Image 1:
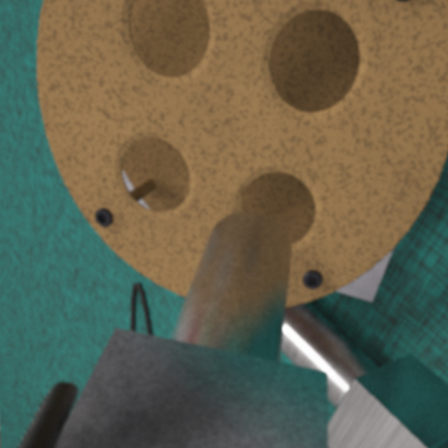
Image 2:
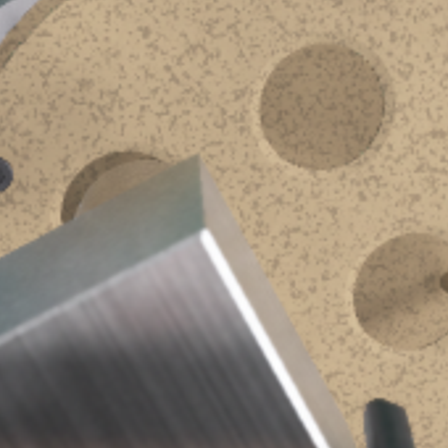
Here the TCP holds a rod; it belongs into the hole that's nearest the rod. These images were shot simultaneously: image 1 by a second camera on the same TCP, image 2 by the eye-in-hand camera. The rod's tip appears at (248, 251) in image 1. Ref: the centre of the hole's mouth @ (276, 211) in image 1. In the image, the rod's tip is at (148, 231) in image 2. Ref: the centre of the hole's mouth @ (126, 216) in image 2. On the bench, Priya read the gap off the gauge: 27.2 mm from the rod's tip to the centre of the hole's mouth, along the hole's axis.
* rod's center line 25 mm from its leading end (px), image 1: (237, 301)
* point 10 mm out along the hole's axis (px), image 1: (270, 222)
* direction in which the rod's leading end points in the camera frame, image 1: [0.15, -0.64, 0.75]
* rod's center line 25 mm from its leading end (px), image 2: (143, 271)
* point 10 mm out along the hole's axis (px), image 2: (133, 228)
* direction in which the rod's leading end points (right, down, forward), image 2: [0.00, -0.22, 0.98]
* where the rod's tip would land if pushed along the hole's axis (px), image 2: (127, 197)
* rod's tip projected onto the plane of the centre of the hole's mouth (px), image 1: (269, 219)

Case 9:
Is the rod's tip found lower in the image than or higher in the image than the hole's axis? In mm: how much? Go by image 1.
2.8 mm lower

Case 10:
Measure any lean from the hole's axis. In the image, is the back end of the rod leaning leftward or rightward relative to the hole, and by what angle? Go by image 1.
Rightward, 8°

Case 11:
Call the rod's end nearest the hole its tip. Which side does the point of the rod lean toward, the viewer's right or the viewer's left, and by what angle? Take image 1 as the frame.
The viewer's left, 8°

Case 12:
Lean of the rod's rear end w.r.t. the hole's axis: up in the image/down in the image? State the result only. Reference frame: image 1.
down

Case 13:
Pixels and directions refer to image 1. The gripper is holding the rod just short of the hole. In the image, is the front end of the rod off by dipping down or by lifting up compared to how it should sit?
up
